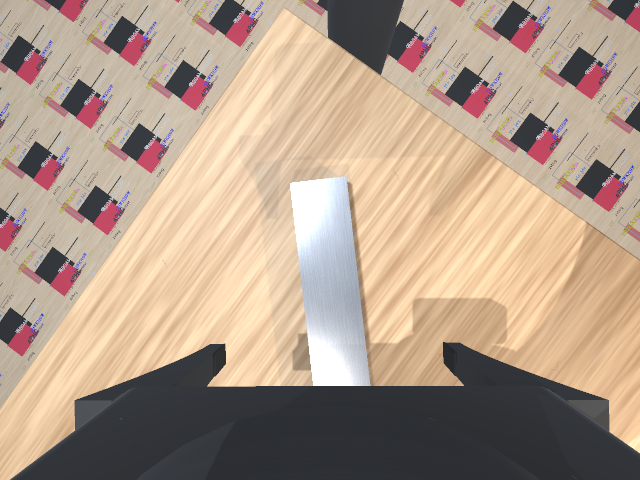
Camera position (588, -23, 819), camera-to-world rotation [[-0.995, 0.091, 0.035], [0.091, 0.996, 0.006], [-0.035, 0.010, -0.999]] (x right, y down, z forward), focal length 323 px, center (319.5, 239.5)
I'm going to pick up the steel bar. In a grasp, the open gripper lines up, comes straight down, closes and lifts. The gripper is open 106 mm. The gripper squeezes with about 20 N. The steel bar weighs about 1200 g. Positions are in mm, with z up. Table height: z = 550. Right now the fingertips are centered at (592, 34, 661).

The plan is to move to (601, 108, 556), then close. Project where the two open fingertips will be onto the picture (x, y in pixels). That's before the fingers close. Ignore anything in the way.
(265, 398) and (395, 398)

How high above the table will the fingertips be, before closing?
6 mm

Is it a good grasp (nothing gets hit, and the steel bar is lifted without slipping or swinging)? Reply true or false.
false

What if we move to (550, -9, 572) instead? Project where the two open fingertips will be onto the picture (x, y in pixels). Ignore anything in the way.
(313, 251) and (453, 249)

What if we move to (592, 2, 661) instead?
(219, 290) and (437, 287)

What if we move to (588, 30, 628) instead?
(249, 326) and (428, 324)

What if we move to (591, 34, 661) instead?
(227, 353) and (444, 352)

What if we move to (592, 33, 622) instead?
(246, 330) and (420, 328)

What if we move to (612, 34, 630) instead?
(209, 336) and (389, 335)

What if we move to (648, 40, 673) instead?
(101, 384) and (329, 384)

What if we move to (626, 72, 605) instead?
(208, 384) and (366, 384)
